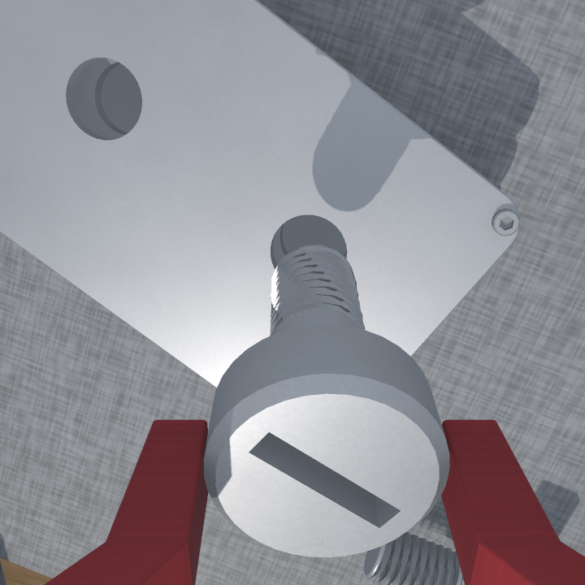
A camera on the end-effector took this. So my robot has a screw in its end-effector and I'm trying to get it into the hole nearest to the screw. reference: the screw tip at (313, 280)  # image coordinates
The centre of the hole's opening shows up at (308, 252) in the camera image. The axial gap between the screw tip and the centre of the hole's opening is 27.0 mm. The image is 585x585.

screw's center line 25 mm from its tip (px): (317, 339)
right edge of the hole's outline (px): (347, 254)
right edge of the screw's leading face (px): (351, 279)
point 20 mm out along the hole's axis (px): (300, 271)
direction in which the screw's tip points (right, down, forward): [0.00, -0.49, 0.87]
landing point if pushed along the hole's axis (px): (322, 254)
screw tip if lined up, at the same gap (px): (297, 279)

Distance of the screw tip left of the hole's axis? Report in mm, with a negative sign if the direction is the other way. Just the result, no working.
-4

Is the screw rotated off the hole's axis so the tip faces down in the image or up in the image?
up

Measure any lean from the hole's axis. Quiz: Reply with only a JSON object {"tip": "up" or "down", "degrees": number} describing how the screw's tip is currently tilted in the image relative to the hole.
{"tip": "up", "degrees": 13}

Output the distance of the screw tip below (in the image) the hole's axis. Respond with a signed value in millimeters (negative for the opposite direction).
0

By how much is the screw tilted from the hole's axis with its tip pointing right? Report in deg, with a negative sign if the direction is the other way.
-7

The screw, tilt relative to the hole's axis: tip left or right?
left
